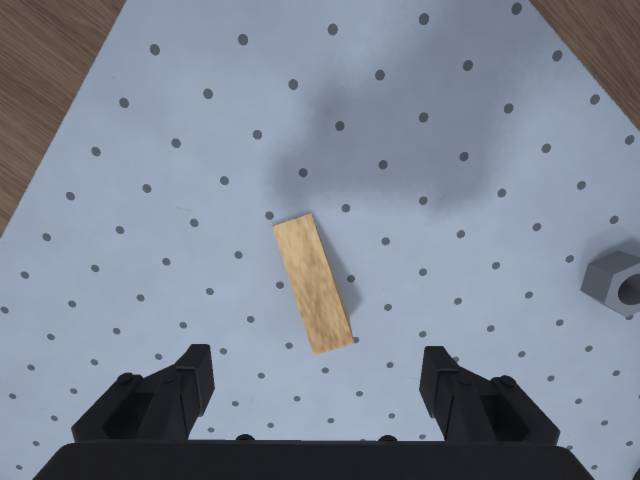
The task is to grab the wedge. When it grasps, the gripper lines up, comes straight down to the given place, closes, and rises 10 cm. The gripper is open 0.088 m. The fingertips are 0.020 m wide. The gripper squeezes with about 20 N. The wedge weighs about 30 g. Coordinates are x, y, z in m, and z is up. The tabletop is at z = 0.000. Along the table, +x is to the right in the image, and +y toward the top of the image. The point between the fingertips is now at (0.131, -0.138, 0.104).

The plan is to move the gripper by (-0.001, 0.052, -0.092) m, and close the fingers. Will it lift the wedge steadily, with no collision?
No.
